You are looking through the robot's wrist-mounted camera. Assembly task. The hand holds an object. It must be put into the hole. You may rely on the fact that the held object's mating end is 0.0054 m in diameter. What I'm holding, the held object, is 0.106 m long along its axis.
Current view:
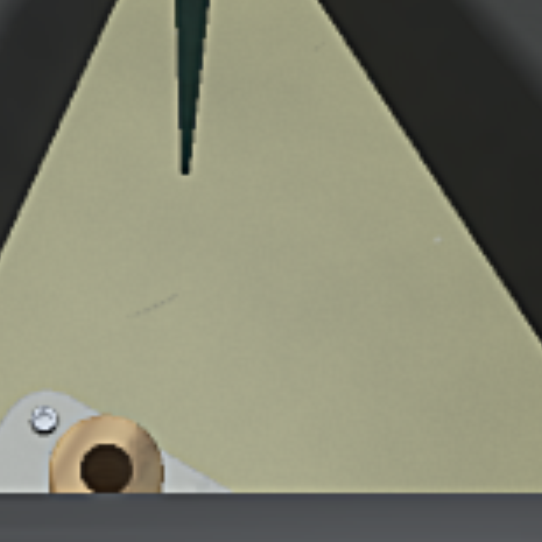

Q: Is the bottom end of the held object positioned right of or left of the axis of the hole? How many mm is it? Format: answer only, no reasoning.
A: 6.1 mm right
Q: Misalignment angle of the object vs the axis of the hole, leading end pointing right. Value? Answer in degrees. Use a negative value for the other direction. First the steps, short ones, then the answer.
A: Leading end at (185, 171)
20 mm back along its center line: (189, 64)
If it were straight, that would be at (195, 66)
The difference has a component of 6.4 px left
At about 9.35 px/mm, that's 6.4 / 9.35 = 0.7 mm
Its tail end leans asin(0.7 / 20) = 2° that way, so its leading end points right
So: 2
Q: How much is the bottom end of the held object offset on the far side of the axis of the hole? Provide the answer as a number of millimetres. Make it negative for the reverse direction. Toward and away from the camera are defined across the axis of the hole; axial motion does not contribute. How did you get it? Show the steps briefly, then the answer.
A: Leading end at (185, 171), hole at (106, 469)
Gap along the axis ≈ 16.7 mm
Pushed straight in, it lands at (177, 248)
Its miss has a component of 226.5 px away from the camera
Scale that way ≈ 8.14 px/mm
Offset = 226.5 / 8.14 = 27.8 mm
So: 27.8
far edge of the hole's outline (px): (108, 443)
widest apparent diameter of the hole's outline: 53 px
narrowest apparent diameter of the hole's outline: 52 px
